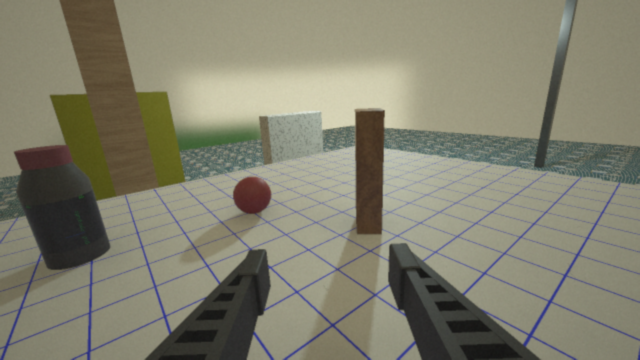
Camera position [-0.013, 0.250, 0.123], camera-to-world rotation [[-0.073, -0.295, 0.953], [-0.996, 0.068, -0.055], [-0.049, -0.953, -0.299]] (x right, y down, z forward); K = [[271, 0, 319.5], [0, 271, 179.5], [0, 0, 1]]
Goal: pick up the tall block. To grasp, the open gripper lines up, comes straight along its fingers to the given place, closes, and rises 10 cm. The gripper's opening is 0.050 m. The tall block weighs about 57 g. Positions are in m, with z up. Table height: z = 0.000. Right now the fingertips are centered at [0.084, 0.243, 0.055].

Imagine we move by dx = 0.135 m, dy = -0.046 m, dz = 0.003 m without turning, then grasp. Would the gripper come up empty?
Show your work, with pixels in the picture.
Open fingertips: [335, 169] and [391, 167]
Their height above the table: 0.058 m
Way in: clear.
The fingers overlap it by 0.016 m from their tips.
Width at the pads: 0.024 m
Once gripped, the pads press on it head-on.
Weight: about 57 g
Center of mass: [368, 170]
The pads can hold that.
Answer: No.

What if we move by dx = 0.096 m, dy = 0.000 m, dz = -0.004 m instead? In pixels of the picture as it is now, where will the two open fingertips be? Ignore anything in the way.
[282, 196] and [348, 193]

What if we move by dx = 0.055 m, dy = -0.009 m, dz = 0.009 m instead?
[291, 199] and [374, 195]

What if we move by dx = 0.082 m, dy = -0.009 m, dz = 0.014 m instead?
[292, 178] and [364, 175]

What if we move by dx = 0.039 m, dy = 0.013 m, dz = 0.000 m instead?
[252, 227] and [342, 223]

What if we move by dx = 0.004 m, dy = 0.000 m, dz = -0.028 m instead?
[276, 314] and [383, 310]

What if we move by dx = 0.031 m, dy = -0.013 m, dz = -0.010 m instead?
[301, 248] and [394, 244]

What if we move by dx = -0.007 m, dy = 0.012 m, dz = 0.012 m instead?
[232, 255] and [363, 250]

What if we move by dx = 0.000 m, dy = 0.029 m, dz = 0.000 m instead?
[197, 274] and [318, 269]
